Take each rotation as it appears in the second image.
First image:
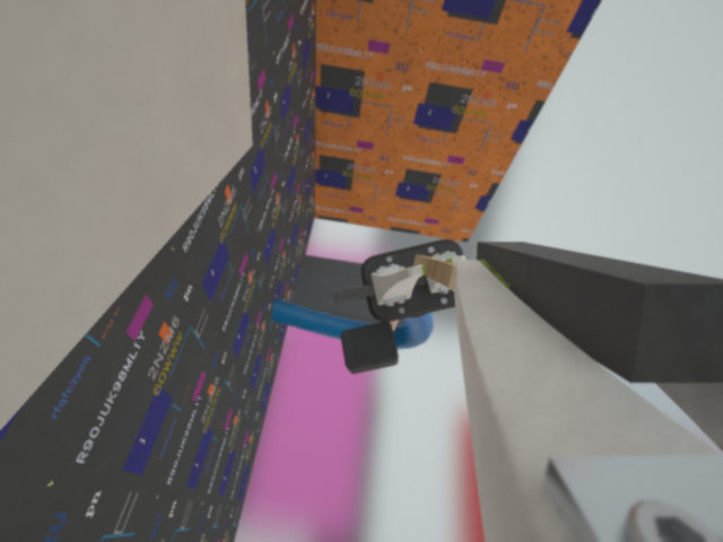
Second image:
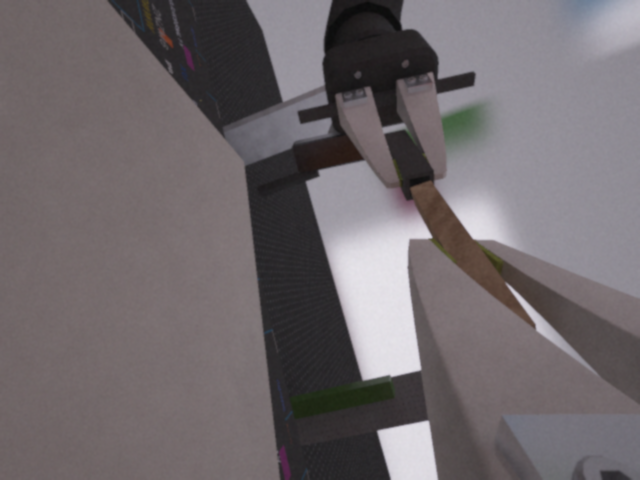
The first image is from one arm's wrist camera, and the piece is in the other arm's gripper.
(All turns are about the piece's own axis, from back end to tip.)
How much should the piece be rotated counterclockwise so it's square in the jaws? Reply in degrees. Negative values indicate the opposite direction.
-23
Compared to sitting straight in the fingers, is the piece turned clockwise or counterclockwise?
Counterclockwise
